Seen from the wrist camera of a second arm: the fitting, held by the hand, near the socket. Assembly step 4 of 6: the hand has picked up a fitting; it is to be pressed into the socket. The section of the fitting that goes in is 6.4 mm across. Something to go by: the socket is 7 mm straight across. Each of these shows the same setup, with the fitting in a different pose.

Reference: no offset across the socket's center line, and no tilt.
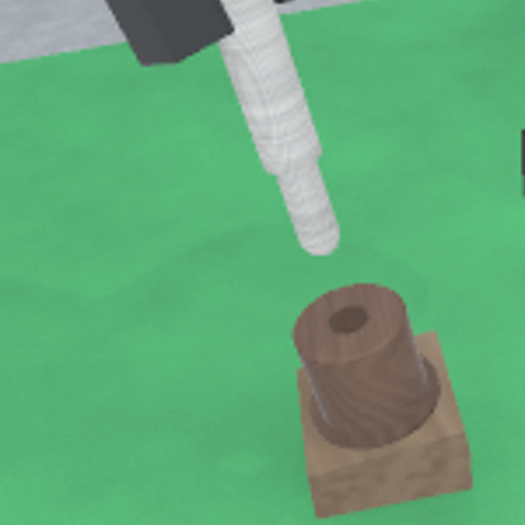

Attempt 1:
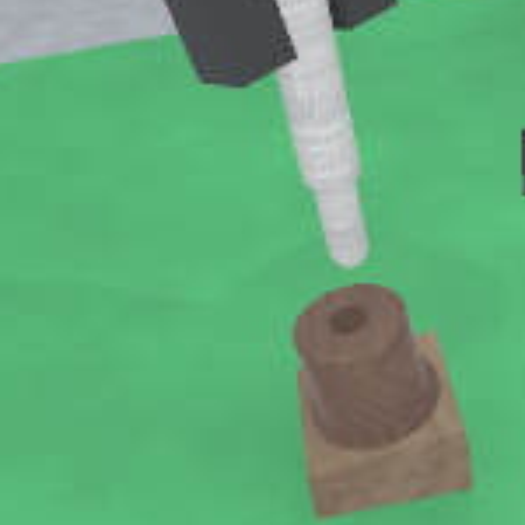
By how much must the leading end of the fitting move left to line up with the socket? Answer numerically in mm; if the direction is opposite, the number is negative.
4
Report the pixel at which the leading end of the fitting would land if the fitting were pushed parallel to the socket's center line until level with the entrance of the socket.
(366, 304)

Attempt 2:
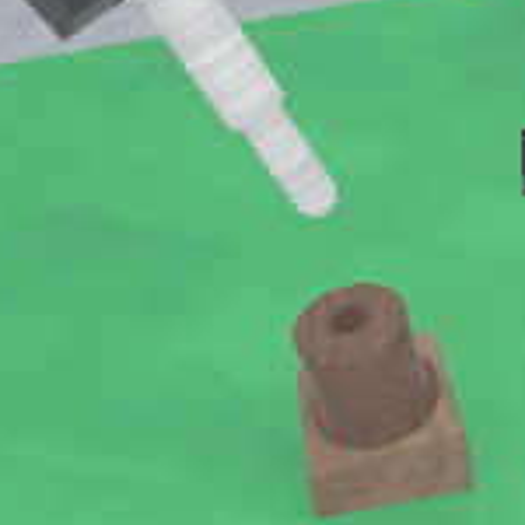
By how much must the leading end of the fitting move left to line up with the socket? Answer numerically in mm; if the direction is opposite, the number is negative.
2
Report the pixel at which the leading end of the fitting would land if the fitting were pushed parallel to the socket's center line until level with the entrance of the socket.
(370, 345)

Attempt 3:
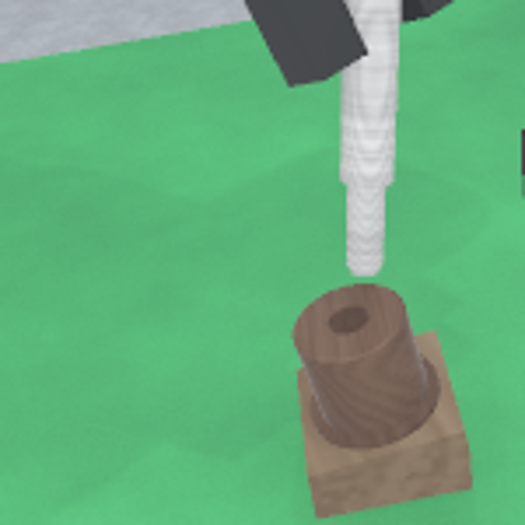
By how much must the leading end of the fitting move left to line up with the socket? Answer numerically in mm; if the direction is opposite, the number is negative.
5
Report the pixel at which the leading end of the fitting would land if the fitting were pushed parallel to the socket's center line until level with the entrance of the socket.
(367, 281)

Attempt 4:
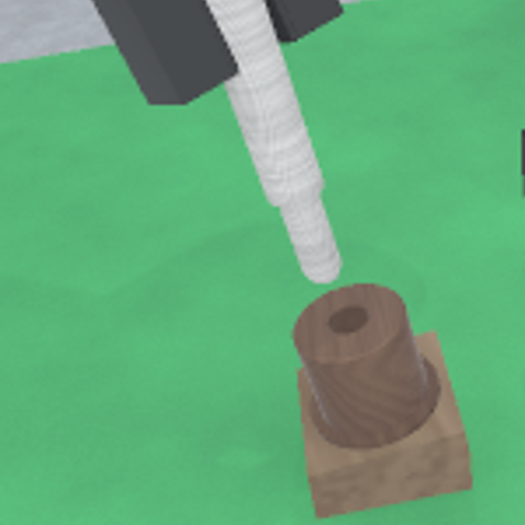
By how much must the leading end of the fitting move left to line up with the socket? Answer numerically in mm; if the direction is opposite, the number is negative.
-1
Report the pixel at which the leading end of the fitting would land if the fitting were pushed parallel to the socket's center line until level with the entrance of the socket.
(340, 318)

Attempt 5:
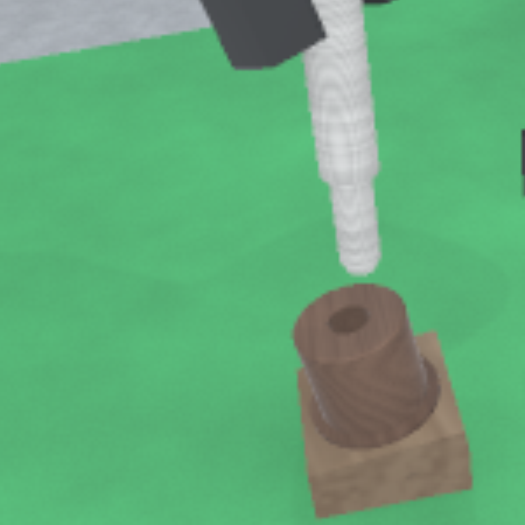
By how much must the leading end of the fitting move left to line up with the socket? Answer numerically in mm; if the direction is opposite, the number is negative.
5
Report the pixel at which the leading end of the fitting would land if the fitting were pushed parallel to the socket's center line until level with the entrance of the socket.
(379, 324)

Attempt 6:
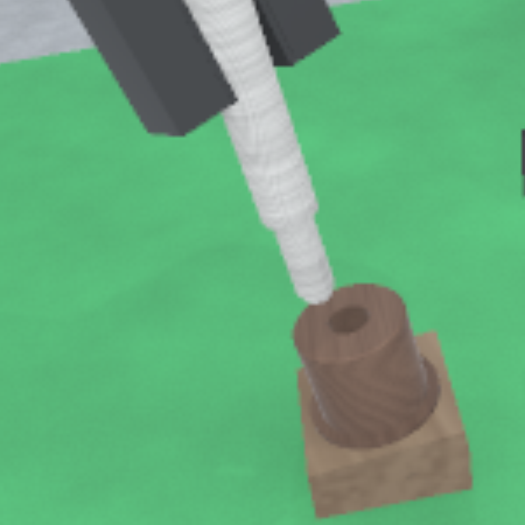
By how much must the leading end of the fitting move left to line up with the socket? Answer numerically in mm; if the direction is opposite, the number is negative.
-3
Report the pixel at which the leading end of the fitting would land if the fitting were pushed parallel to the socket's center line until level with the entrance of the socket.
(329, 324)

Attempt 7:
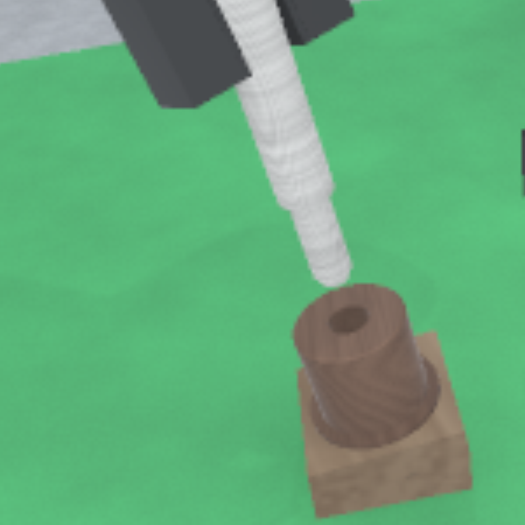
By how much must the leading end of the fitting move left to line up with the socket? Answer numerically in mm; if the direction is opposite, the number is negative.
0
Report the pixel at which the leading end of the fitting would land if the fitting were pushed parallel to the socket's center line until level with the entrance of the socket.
(349, 319)
